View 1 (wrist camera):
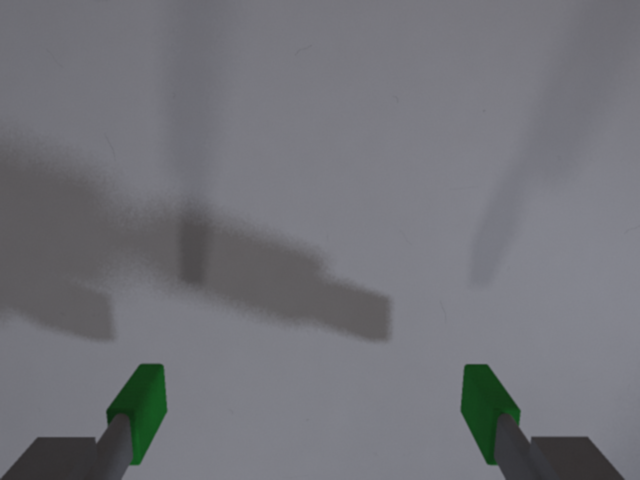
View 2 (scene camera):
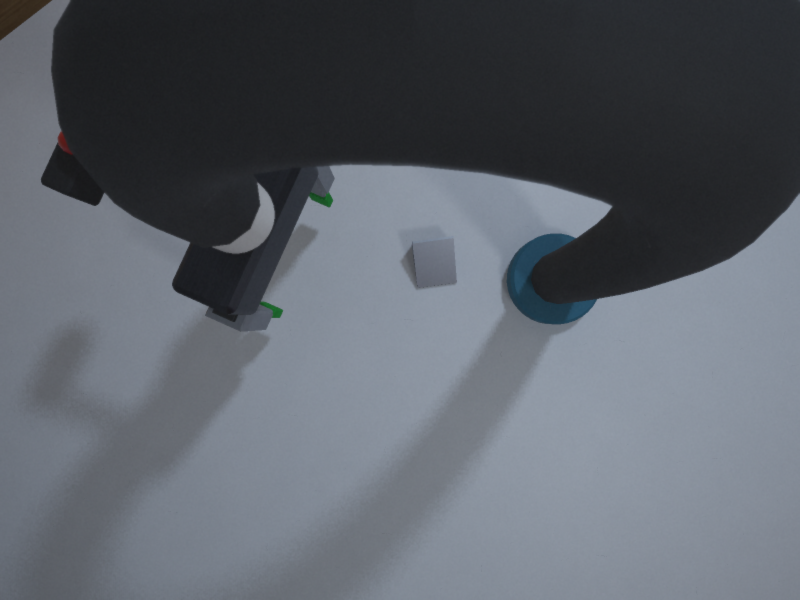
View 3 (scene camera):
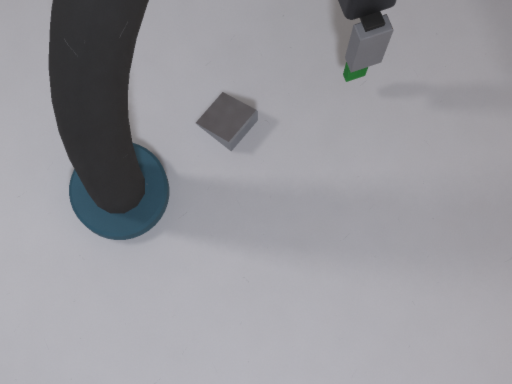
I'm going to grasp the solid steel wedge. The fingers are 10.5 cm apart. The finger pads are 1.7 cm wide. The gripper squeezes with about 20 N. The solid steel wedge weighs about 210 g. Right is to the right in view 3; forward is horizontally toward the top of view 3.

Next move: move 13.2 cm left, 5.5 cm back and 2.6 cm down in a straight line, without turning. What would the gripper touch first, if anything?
The solid steel wedge
